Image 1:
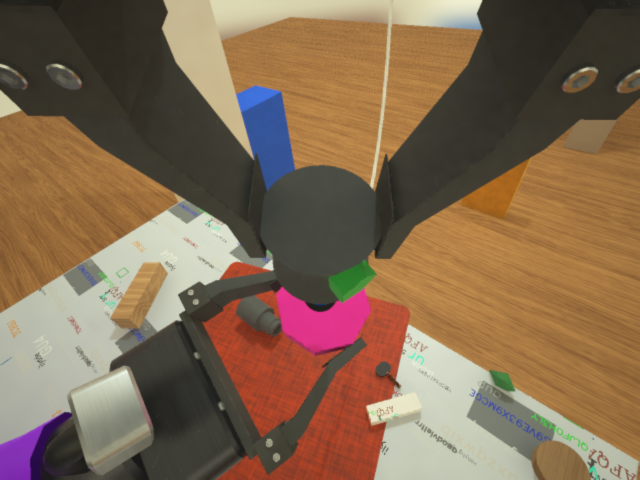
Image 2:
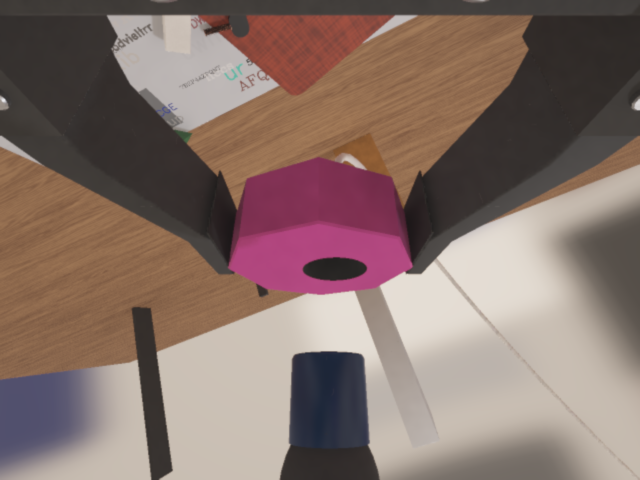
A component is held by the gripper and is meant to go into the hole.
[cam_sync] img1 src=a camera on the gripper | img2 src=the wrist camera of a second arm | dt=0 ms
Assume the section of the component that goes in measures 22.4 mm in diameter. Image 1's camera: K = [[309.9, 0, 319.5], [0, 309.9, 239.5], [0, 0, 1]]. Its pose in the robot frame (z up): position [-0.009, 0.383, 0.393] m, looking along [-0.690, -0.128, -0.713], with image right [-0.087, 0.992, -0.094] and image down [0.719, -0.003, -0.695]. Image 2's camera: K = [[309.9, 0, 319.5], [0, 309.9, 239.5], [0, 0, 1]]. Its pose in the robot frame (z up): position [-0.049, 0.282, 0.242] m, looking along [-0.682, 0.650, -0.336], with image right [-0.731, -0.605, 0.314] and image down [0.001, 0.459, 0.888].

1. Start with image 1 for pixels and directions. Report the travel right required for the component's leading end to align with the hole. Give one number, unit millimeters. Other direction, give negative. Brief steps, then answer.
Leading end at x=320, y=287, hole at x=320, y=295
Gap along the axis ≈ 29.0 mm
Pushed straight in, it lands at x=320, y=300
Its miss has a component of 0.1 px left
Scale that way ≈ 1.47 px/mm
Offset = 0.1 / 1.47 = 0.1 mm
Final answer: 0.1

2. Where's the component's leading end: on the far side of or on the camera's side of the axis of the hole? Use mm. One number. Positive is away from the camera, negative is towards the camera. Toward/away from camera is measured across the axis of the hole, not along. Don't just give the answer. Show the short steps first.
Image 1: leading end at x=320, y=287, hole at x=320, y=295
Image 2: leading end at x=328, y=355, hole at x=334, y=270
Let g be the gap along the axis, d the offset away from image 1's camera, and s the offset to the right in image 1
s ≈ -0.1 mm
In image 1 it looks 4.6 mm out along the axis: 0.27 g + 0.96 d = 4.6
In image 2 it looks 26.2 mm out along the axis: 0.93 g + 0.22 d + 0.29 s = 26.2
Solving: g = 29.0 mm, d = -3.4 mm
Final answer: -3.4

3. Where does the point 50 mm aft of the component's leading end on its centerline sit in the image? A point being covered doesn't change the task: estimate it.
x=320, y=254

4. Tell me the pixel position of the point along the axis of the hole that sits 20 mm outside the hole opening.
x=320, y=286

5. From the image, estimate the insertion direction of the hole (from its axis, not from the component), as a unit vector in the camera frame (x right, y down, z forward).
[0.00, 0.44, 0.90]

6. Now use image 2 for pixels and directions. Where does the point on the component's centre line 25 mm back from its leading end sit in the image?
x=329, y=452

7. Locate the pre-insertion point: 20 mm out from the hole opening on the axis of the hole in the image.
x=336, y=327

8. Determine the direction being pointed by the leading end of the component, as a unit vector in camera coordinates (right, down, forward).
[0.00, -0.89, 0.45]

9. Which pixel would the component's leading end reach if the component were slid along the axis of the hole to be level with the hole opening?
x=327, y=268
